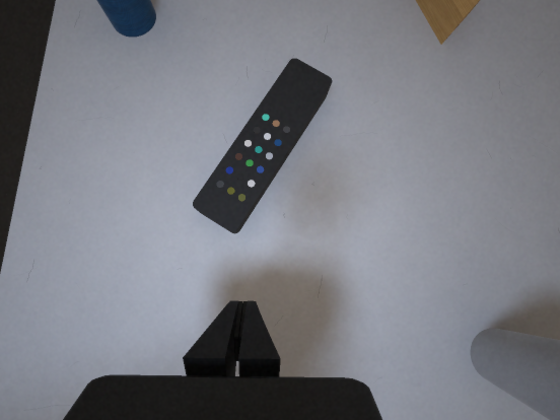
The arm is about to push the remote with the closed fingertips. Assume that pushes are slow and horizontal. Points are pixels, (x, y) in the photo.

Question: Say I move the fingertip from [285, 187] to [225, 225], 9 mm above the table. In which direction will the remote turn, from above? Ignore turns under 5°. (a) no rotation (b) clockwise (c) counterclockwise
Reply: b

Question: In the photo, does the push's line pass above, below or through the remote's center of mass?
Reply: Below it

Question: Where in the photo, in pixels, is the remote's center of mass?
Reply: [265, 145]
